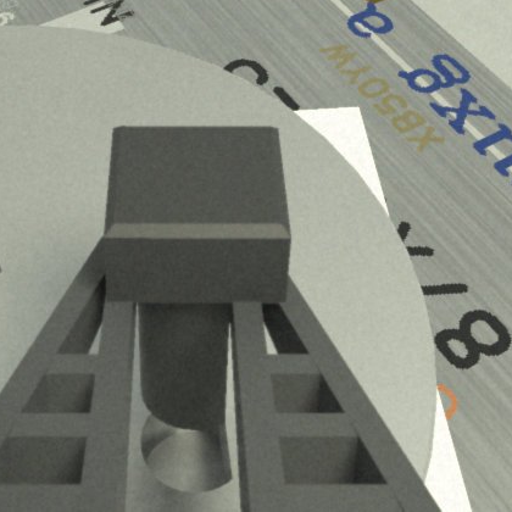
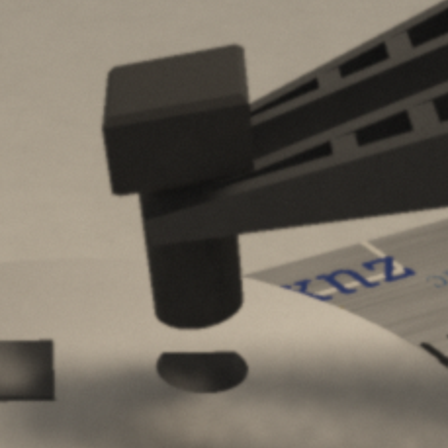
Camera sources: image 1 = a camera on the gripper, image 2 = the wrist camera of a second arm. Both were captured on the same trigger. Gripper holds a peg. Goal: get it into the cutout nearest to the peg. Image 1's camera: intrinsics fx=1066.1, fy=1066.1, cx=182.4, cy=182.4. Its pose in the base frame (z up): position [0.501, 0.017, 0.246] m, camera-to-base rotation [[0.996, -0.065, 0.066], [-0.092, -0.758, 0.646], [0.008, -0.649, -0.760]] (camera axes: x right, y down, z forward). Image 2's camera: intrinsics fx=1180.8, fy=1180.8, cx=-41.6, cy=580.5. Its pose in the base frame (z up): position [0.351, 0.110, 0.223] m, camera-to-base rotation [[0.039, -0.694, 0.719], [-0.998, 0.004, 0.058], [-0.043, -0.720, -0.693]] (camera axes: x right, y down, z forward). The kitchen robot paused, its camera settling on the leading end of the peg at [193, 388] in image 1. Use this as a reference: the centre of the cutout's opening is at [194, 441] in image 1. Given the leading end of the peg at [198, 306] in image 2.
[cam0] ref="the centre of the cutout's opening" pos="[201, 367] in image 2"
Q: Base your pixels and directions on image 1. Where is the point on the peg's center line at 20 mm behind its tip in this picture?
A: [195, 272]

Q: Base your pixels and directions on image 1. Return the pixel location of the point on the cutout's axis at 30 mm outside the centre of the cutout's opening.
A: [199, 314]

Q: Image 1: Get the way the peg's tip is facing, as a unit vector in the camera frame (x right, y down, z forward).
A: [0.00, 0.78, 0.62]

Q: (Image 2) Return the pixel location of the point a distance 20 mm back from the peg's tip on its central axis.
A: [185, 182]

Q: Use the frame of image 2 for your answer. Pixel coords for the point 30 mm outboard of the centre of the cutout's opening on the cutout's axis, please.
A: [223, 185]

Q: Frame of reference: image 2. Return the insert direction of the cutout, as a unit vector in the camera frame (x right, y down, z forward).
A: [0.04, 0.72, 0.69]

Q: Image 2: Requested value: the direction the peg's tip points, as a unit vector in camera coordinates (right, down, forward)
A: [0.23, 0.71, 0.66]

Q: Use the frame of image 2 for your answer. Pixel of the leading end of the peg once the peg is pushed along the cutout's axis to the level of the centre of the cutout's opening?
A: [191, 367]

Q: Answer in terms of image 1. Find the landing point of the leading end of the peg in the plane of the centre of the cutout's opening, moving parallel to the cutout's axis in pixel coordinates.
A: [192, 430]

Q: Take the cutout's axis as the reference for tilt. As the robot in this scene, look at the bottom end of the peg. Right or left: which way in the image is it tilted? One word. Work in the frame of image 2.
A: right

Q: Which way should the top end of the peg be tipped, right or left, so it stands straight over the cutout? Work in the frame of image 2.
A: It should be tipped right.

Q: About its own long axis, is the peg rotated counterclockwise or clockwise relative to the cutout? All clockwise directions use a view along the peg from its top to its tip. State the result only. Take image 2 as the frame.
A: Clockwise

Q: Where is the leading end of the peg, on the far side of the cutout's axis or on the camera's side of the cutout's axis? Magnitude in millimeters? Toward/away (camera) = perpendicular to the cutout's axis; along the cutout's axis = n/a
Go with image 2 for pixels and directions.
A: 0.4 mm to the camera's side

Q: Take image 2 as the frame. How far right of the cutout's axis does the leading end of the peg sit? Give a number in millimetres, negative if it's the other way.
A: -1.5

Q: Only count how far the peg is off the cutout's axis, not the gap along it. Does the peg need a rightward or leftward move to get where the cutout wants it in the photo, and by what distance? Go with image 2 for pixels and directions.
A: Rightward, 1.5 mm
